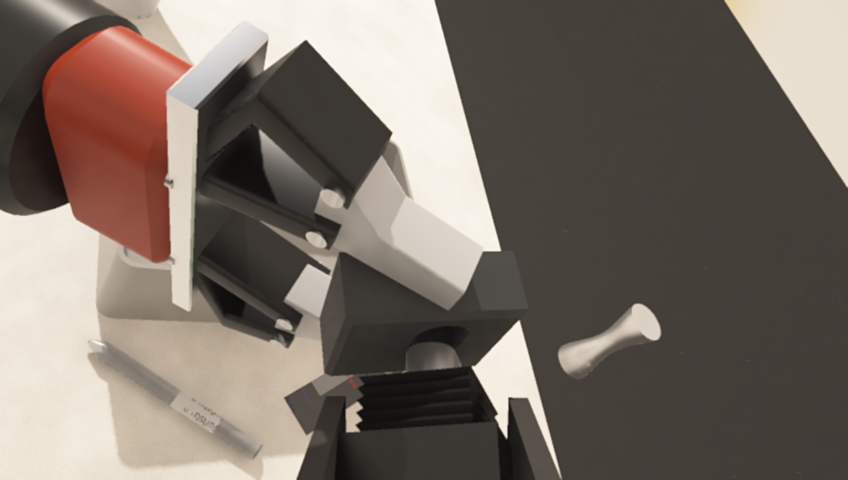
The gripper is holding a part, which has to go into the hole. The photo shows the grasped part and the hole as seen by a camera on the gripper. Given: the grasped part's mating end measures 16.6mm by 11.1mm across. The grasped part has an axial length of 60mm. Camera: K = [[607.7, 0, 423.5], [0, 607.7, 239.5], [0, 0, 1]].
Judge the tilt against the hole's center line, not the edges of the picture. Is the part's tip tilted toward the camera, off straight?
No.
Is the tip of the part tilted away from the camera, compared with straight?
Yes
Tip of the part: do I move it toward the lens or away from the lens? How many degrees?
Toward the lens, 3°
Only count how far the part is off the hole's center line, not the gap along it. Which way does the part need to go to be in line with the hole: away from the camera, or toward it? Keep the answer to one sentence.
It needs to go toward the camera.
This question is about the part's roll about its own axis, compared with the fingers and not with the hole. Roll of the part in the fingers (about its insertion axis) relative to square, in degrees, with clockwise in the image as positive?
-16°
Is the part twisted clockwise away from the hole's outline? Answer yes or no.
No
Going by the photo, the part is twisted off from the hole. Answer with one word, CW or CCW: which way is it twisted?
CCW
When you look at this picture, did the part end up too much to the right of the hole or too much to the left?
left
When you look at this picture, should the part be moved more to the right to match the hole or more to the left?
right
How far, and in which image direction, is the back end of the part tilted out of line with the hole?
9° to the left
